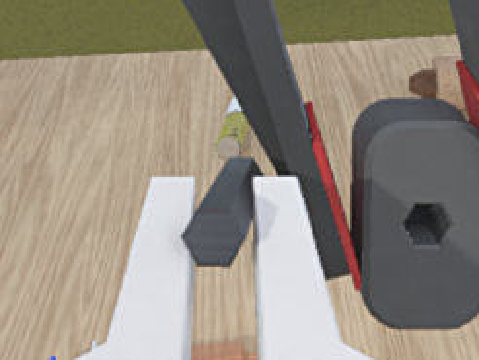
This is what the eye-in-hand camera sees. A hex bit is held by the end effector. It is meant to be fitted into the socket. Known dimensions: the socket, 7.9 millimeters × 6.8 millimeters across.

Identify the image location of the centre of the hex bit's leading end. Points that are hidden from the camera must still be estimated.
(241, 177)

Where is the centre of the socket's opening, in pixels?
(427, 225)

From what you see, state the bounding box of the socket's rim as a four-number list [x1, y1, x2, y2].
[404, 205, 450, 246]

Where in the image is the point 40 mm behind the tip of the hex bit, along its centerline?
(214, 234)

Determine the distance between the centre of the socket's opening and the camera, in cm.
15.9 cm

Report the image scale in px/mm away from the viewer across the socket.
5.9

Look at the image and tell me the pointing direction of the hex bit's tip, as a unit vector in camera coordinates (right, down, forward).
[0.10, 0.04, 0.99]

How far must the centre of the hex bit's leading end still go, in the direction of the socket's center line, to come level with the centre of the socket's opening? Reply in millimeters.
2 mm

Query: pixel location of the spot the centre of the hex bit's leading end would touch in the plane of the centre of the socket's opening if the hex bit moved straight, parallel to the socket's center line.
(241, 172)

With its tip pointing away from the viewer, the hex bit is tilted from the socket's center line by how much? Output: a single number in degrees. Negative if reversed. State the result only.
10.5

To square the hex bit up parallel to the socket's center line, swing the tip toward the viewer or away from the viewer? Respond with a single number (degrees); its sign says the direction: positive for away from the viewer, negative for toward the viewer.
-10.5

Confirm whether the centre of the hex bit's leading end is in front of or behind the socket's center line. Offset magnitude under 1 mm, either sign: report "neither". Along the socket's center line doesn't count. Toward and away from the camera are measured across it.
In front

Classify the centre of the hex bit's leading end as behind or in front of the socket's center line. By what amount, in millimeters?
In front, 18 mm

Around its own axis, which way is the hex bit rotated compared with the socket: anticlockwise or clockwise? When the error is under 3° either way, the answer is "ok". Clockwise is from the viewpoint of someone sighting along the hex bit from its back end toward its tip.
ok

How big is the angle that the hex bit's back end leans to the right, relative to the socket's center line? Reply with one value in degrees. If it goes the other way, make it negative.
-2.2

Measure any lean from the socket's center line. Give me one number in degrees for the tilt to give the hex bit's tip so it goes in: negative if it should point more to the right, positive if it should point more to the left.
+2.2°
